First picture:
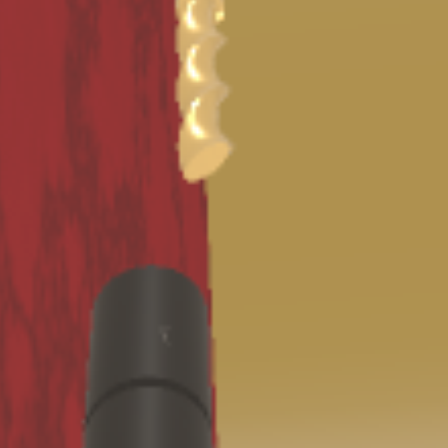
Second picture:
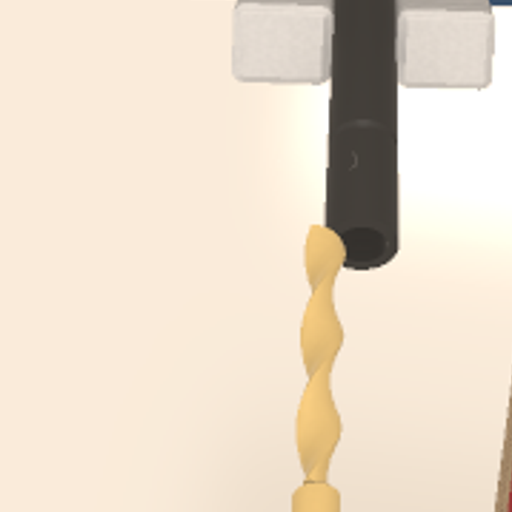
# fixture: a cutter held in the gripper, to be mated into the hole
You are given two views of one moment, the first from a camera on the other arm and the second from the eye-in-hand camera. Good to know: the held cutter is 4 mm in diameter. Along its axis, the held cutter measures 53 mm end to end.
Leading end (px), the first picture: [206, 161]
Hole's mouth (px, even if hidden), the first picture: [150, 317]
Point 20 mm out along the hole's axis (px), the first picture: [152, 186]
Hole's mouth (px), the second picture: [361, 244]
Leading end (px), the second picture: [325, 235]
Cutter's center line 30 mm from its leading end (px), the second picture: [316, 502]
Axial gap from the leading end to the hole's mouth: 6.7 mm
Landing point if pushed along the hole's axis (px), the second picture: [327, 186]
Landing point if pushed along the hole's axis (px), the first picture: [208, 205]
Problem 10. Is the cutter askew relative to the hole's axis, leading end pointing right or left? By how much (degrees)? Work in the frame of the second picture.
0°
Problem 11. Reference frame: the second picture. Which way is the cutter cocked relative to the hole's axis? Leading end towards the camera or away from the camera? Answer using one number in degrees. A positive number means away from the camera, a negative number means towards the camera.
0
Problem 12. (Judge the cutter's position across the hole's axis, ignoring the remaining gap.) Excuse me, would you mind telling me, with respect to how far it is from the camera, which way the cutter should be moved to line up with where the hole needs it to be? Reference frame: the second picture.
Farther from the camera
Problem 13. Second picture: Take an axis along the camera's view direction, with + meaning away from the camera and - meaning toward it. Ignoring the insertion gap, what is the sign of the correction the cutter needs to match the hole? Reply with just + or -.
+
